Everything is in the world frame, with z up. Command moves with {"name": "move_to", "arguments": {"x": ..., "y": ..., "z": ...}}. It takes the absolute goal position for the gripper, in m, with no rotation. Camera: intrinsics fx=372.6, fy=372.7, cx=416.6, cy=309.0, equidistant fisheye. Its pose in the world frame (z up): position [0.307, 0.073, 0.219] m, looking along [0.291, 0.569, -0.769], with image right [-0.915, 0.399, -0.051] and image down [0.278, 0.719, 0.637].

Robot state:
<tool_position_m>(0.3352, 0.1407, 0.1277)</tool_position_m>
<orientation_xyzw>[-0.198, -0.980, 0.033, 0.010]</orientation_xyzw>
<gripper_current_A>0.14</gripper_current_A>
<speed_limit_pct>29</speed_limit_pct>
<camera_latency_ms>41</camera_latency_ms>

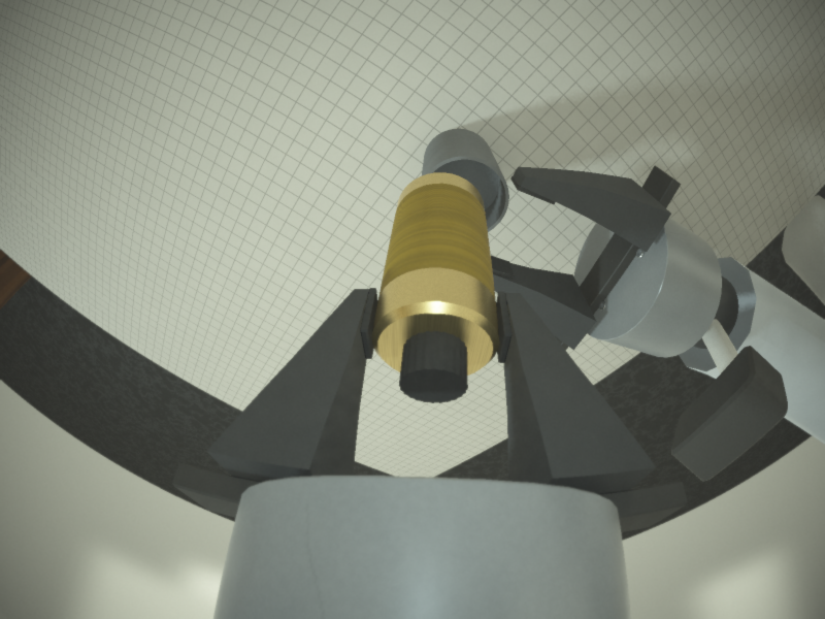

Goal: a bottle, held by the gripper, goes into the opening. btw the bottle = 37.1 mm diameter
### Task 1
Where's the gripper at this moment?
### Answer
(0.3352, 0.1407, 0.1277)

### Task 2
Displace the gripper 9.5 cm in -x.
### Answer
{"name": "move_to", "arguments": {"x": 0.2402, "y": 0.1407, "z": 0.1277}}
